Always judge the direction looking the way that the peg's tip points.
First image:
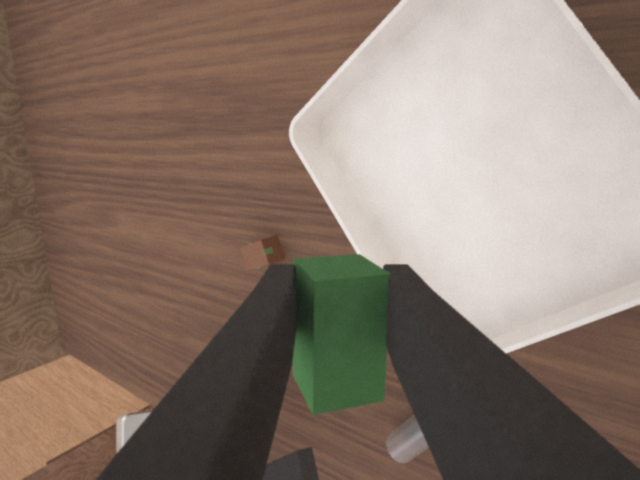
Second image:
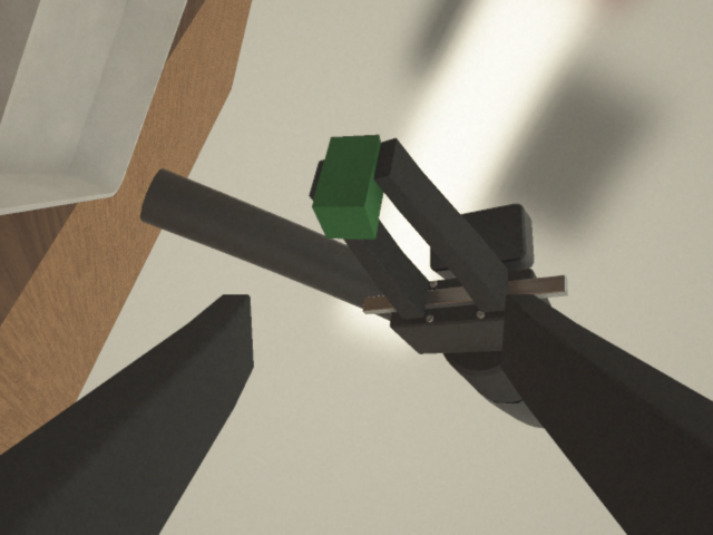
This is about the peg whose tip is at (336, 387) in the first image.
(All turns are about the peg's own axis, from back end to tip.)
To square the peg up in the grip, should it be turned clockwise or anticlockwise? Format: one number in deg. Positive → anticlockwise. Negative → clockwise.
-18
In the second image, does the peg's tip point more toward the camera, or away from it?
toward
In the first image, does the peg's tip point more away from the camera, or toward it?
away
